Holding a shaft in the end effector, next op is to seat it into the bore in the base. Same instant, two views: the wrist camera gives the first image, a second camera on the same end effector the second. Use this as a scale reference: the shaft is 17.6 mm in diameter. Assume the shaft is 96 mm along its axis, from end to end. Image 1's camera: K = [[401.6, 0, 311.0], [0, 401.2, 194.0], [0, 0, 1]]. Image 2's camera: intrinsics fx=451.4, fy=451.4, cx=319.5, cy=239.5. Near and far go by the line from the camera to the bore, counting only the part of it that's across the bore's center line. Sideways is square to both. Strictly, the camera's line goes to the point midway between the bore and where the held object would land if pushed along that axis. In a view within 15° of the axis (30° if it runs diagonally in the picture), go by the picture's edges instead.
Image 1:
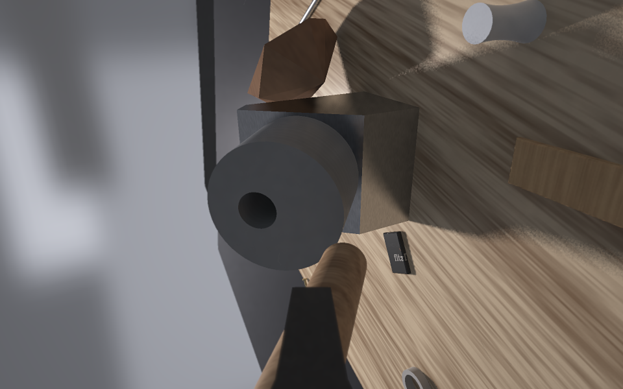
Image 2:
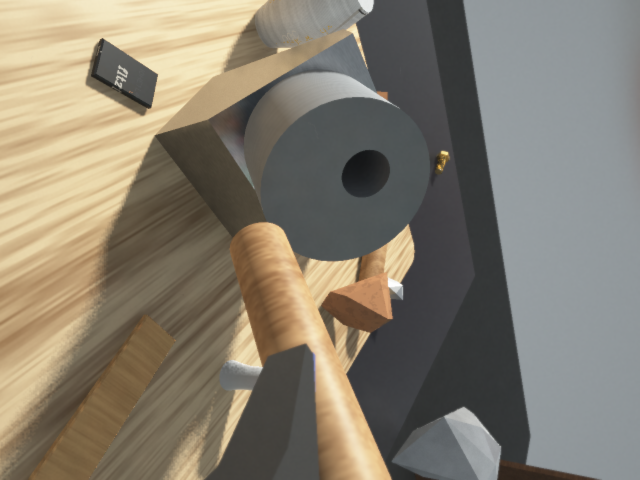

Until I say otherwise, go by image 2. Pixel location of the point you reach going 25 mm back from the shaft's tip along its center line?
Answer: (280, 305)
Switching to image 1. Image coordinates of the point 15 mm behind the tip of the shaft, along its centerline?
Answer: (337, 281)
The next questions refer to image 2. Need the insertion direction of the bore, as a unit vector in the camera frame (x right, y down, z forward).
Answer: [-0.27, -0.51, 0.82]
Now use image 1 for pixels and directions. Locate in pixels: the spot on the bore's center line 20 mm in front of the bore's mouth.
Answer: (238, 233)
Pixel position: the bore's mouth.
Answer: (257, 210)
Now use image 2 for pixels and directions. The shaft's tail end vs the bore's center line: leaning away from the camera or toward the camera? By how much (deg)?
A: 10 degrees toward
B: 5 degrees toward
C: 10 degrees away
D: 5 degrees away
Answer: C
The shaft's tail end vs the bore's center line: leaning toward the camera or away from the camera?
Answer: Away
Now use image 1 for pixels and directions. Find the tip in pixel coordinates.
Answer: (343, 264)
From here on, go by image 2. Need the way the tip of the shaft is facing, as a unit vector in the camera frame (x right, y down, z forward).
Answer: [-0.32, -0.63, 0.71]
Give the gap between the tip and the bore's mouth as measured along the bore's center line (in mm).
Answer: 19.0
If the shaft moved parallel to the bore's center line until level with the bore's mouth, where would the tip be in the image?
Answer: (249, 216)
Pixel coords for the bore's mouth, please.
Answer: (366, 174)
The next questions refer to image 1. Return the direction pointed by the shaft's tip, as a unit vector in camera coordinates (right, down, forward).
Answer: [0.23, -0.25, 0.94]
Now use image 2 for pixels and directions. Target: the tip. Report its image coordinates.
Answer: (258, 245)
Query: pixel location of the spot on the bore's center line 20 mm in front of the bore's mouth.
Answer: (388, 199)
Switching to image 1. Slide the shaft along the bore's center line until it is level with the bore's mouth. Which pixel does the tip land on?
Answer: (351, 238)
